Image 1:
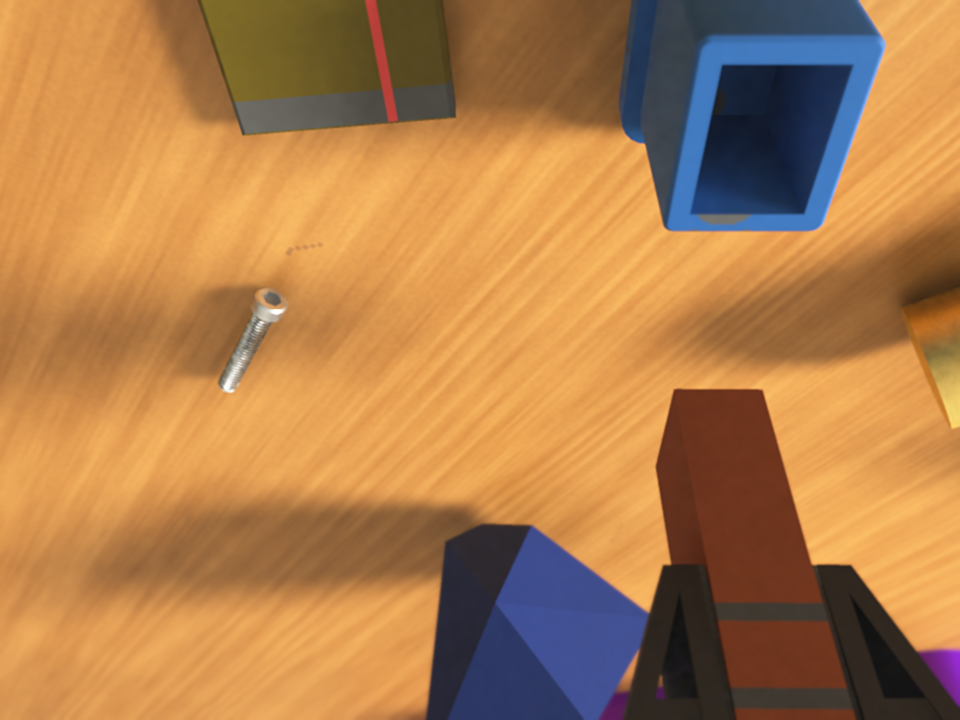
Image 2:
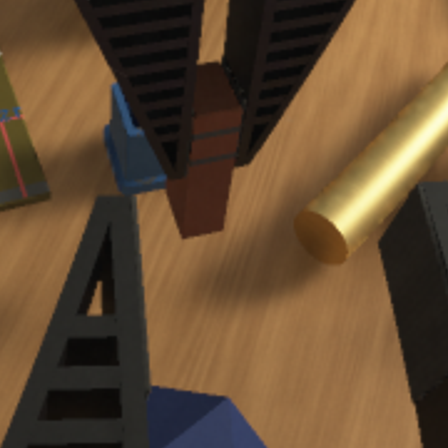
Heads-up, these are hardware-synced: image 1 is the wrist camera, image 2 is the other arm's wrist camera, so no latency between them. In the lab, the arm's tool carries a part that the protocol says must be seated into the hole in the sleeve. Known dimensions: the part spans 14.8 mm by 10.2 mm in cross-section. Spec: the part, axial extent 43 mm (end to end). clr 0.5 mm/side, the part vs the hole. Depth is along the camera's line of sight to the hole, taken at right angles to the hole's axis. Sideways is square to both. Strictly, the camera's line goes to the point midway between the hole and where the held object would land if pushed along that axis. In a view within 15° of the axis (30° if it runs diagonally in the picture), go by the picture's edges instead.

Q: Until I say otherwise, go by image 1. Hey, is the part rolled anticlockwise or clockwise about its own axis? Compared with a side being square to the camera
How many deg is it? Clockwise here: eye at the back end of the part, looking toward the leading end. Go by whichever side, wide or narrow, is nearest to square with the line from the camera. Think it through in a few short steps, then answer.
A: Across its leading end, its midline runs from [667, 427] to [744, 427]
Square to the camera, that would run from [667, 434] to [744, 419]
So it's rolled about 18° clockwise
=> 18° clockwise
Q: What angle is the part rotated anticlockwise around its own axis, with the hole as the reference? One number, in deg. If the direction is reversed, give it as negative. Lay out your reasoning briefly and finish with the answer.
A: Across its leading end, its midline runs from [667, 427] to [744, 427]
Matched to the hole, that would run from [667, 427] to [744, 427]
So it's rolled about 0°
=> 0
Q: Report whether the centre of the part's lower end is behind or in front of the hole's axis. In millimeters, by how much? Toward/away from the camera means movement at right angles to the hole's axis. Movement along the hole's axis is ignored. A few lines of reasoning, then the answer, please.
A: Image 1: leading end at [705, 427], hole at [765, 144]
Image 2: leading end at [193, 212], hole at [146, 104]
Let g be the gap along the axis, d the offset away from image 1's camera, and s the offset to the right in image 1
s ≈ -13.4 mm
In image 1 it looks 28.4 mm out along the axis: 0.6 g + 0.79 d + 0.1 s = 28.4
In image 2 it looks -25.4 mm out along the axis: 0.69 g - 0.56 d + 0.46 s = -25.4
Solving: g = 1.7 mm, d = 36.4 mm
=> 36.4 mm behind
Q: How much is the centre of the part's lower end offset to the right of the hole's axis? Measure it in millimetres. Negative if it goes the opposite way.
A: -13.4
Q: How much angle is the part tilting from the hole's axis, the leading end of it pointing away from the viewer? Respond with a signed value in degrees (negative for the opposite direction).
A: 0
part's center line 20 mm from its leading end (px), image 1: [737, 574]
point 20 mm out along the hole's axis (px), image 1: [824, 294]
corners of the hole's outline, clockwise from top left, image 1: [721, 64], [853, 64], [804, 214], [689, 214]
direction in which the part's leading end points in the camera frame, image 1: [0.01, -0.73, 0.69]
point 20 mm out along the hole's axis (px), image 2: [149, 49]
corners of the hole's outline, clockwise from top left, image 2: [119, 87], [158, 80], [174, 121], [134, 128]
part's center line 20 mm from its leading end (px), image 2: [199, 158]
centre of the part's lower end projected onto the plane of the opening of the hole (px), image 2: [192, 215]
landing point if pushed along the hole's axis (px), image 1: [703, 416]
